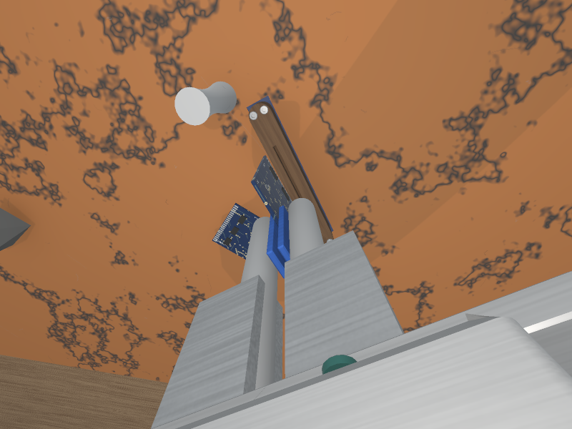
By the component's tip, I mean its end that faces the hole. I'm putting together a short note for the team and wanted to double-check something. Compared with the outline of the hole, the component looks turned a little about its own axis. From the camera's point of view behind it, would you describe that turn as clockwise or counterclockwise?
Counterclockwise
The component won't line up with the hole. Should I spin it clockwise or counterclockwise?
Spin it 3° clockwise.
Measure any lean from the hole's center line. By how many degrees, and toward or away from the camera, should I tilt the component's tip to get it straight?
4 degrees, toward the camera.
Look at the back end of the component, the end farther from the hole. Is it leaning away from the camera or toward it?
Toward it
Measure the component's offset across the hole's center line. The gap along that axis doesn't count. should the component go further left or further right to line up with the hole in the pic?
further right
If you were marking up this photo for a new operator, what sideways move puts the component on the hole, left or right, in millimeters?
Right, 4 mm
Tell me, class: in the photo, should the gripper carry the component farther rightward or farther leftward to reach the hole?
It should carry it farther rightward.
